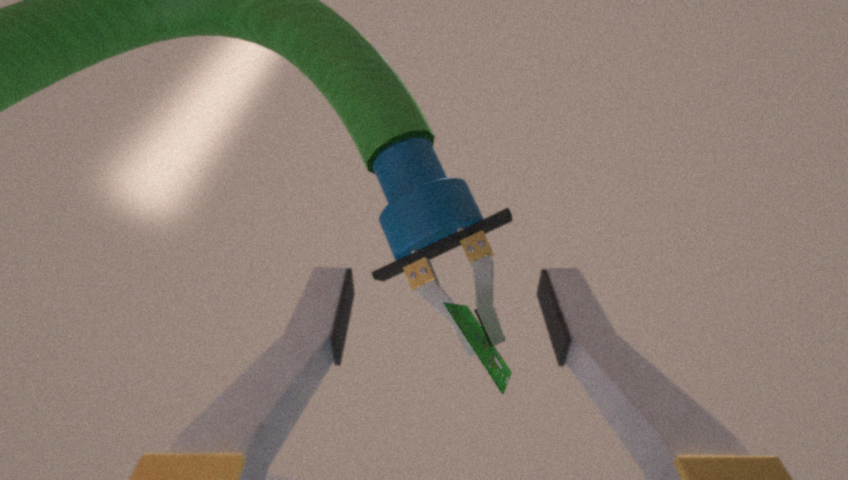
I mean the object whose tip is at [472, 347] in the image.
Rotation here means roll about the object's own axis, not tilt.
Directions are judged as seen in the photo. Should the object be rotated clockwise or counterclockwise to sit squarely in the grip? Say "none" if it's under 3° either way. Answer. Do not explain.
Clockwise
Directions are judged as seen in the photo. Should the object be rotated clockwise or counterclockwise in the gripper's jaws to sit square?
Clockwise
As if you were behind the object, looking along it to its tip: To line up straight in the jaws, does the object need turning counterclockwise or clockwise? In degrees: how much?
Counterclockwise, 10°
